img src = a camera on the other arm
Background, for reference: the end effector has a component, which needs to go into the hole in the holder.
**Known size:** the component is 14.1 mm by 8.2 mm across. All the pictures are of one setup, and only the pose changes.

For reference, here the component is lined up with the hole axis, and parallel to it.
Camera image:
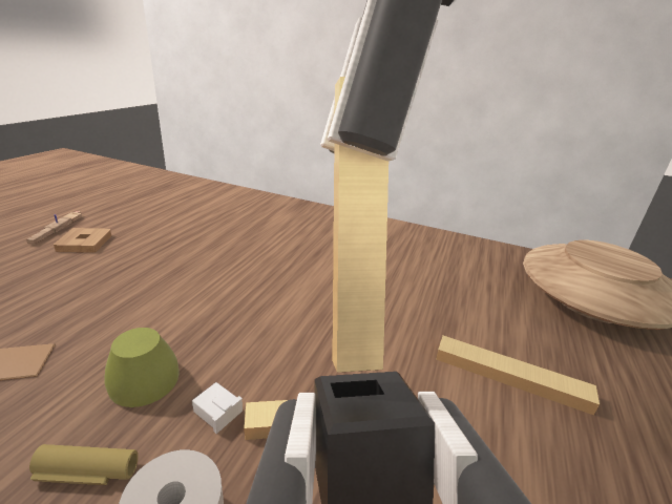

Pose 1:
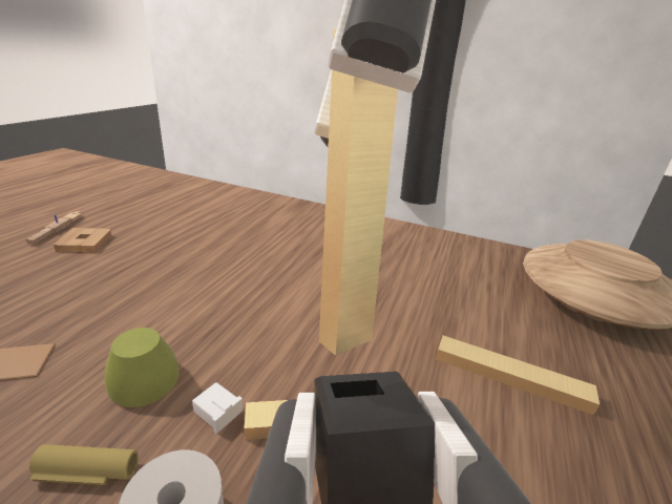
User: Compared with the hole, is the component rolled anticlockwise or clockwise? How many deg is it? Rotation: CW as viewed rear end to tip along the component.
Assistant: anticlockwise, 29°

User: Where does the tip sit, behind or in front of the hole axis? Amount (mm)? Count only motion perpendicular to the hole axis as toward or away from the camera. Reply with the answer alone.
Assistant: in front, 1 mm

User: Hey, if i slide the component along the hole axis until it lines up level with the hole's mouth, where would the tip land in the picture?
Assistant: [344, 389]

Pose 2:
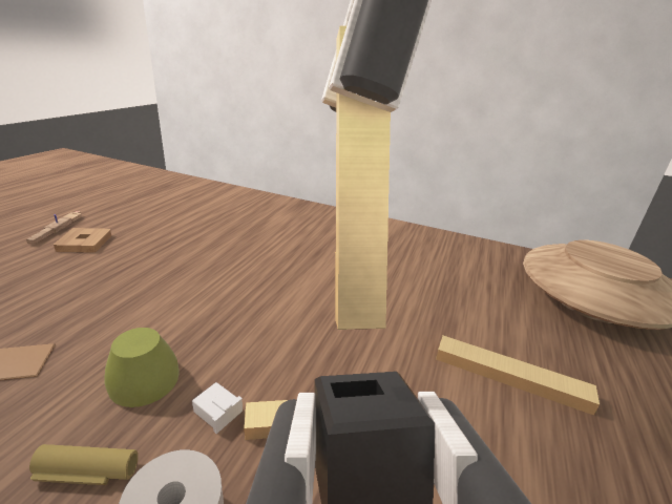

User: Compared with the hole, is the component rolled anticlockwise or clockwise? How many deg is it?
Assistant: clockwise, 4°

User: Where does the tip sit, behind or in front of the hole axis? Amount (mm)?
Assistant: 0 mm

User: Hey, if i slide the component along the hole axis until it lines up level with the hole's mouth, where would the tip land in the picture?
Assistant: [358, 388]

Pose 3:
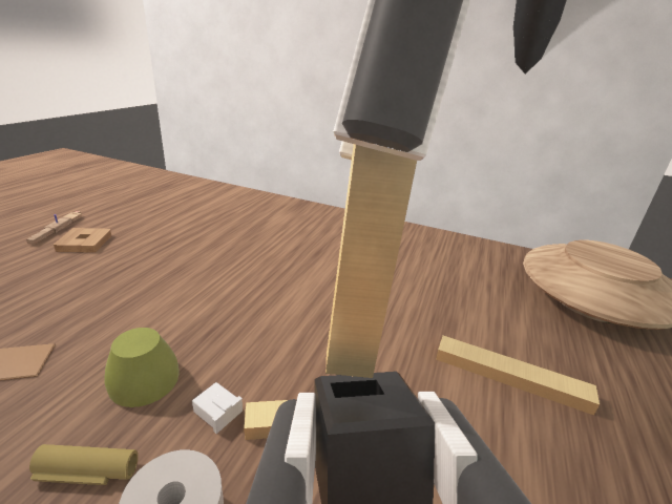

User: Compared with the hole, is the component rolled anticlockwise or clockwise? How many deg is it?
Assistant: clockwise, 9°

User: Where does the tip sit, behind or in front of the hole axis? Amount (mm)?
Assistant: in front, 1 mm

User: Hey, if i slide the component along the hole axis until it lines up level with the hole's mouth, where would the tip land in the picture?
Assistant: [348, 389]

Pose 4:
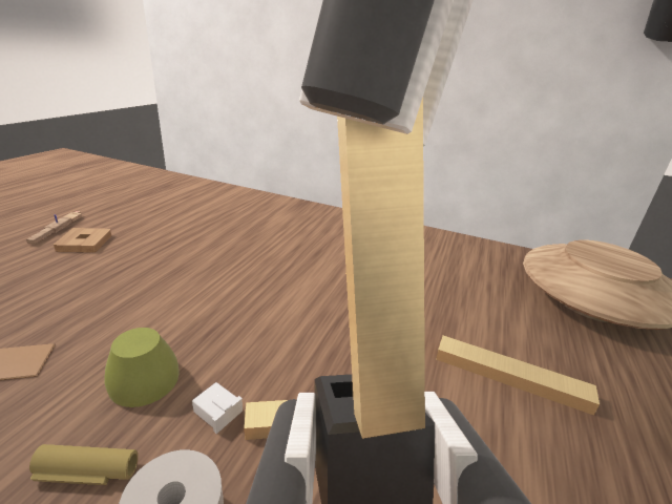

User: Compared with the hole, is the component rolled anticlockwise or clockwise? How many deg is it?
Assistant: clockwise, 1°

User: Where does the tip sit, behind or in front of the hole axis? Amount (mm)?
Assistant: in front, 31 mm

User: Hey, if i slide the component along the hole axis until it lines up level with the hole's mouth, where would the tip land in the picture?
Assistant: [387, 457]

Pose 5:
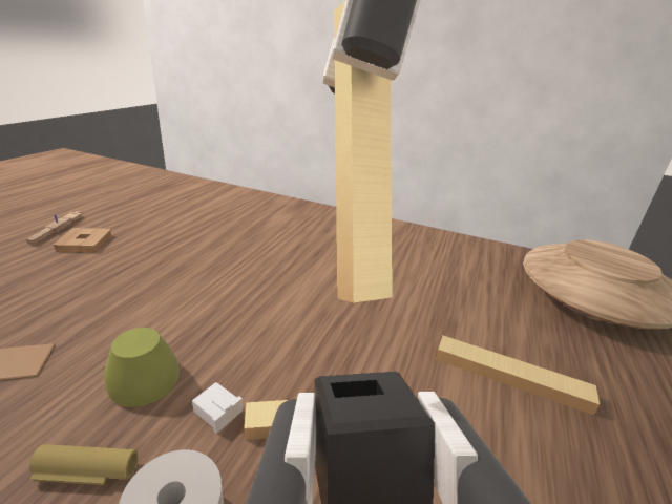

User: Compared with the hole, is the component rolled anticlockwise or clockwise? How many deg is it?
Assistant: anticlockwise, 23°

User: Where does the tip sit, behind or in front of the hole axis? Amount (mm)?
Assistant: in front, 1 mm

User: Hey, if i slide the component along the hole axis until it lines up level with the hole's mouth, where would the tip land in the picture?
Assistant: [362, 390]

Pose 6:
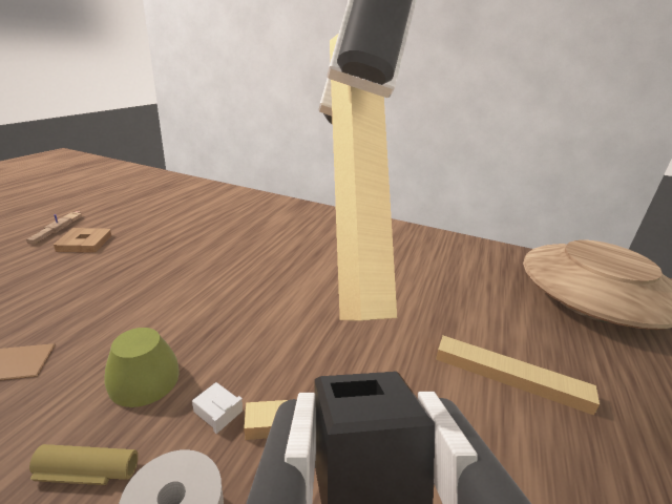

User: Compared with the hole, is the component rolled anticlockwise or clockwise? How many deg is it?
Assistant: anticlockwise, 32°

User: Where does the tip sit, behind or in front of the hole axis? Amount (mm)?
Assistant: in front, 11 mm

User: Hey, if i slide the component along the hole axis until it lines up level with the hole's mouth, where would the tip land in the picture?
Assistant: [367, 407]

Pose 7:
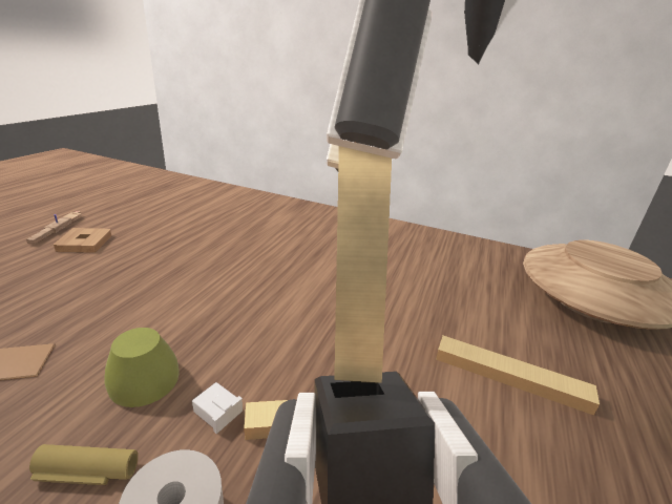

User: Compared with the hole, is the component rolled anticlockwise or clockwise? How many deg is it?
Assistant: clockwise, 14°

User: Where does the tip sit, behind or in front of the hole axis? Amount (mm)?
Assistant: 0 mm

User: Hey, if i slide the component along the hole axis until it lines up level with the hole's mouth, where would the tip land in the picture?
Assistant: [357, 388]
